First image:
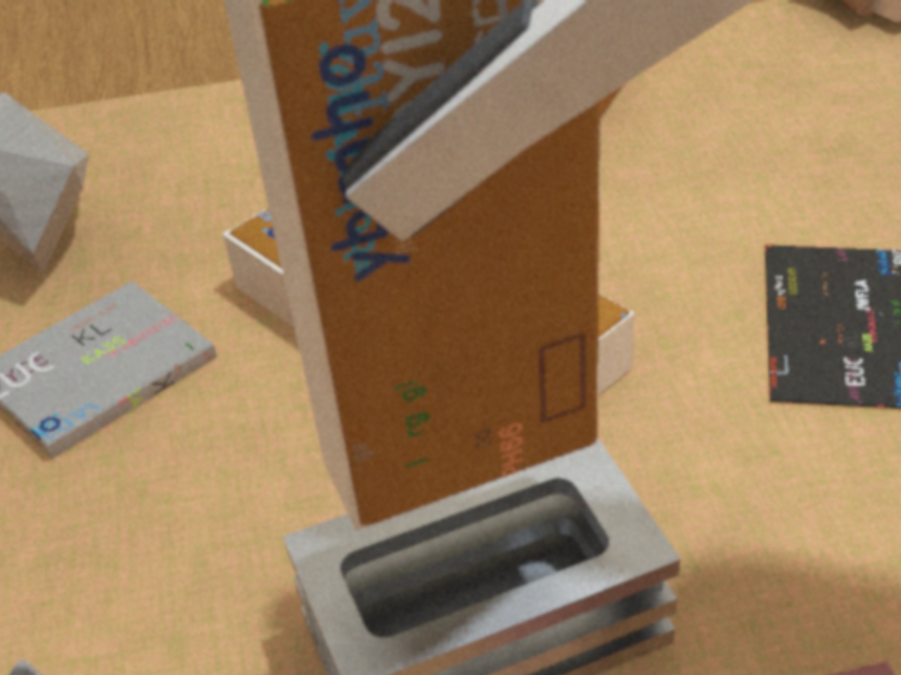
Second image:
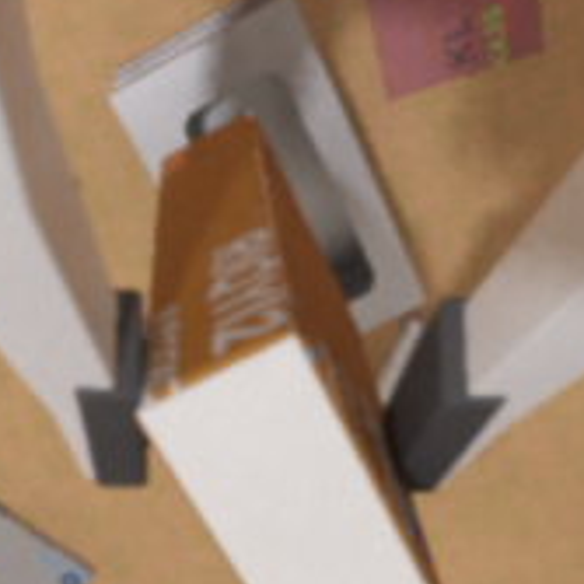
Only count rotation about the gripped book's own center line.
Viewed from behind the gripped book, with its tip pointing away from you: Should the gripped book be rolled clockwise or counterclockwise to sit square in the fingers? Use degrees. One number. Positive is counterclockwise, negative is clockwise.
-30
